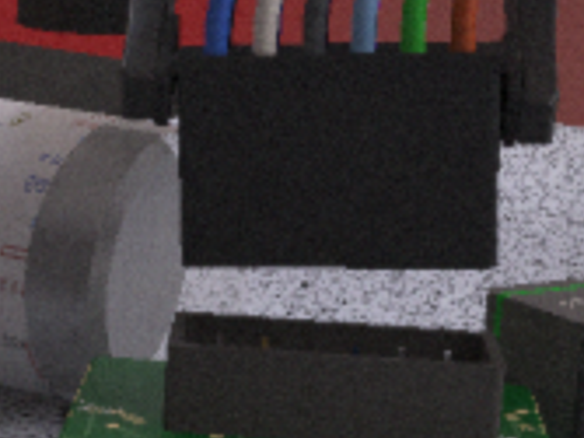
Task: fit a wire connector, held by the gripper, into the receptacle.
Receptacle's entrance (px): x=334, y=338
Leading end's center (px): x=340, y=256
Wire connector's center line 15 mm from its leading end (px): x=339, y=138
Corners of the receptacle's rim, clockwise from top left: x=187, y=314, x=482, y=334, x=491, y=364, x=179, y=342
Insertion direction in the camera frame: [-0.05, 0.96, 0.26]
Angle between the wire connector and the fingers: 67.0 deg
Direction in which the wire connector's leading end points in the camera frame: [0.03, 0.97, 0.25]
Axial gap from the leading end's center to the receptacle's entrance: 11.9 mm
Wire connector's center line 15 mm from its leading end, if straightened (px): x=349, y=139
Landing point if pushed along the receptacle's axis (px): x=333, y=348

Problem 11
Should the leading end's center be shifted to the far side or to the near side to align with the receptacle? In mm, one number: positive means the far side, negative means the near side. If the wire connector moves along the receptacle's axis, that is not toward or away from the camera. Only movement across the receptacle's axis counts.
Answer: 5.0

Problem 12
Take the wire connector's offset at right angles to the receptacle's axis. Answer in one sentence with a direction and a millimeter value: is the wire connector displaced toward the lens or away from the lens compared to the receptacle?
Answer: It is displaced 5.0 mm toward the lens.

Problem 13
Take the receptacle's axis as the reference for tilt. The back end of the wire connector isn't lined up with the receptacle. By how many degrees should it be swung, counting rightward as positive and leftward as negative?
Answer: +4.5°

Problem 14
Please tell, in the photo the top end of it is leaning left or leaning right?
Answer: left

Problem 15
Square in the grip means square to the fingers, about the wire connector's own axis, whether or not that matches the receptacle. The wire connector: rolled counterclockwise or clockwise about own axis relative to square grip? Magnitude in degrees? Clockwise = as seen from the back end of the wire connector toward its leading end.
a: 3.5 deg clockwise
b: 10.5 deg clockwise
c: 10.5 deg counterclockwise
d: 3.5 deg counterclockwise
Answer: a

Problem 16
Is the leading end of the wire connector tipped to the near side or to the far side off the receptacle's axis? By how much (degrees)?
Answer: Near side, 0.2 deg

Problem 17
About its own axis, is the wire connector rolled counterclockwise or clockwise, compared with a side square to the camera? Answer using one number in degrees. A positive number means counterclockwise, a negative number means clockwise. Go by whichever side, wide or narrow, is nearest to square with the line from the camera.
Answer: -3.1

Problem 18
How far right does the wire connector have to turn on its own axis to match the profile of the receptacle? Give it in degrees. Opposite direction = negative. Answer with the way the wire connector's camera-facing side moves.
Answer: 3.5
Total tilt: 4.5 deg
